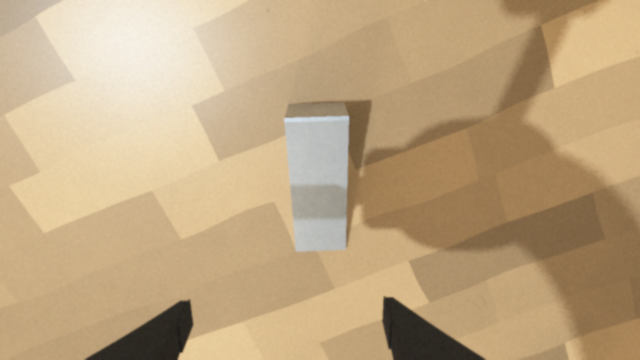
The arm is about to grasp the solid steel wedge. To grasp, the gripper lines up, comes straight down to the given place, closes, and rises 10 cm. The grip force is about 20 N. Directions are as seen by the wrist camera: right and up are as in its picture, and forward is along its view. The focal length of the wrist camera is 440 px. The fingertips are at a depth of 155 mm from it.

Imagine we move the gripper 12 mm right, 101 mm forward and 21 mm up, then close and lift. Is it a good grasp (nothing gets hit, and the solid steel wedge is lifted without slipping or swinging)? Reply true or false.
true

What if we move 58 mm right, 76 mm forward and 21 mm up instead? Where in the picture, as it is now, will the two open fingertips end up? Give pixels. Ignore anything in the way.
[344, 228] and [472, 226]

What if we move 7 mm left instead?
[171, 311] and [362, 308]

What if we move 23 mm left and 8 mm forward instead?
[135, 305] and [316, 302]

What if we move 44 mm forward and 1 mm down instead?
[220, 284] and [368, 282]

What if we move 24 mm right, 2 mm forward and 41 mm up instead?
[262, 195] and [449, 193]

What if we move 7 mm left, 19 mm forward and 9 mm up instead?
[188, 273] and [358, 270]
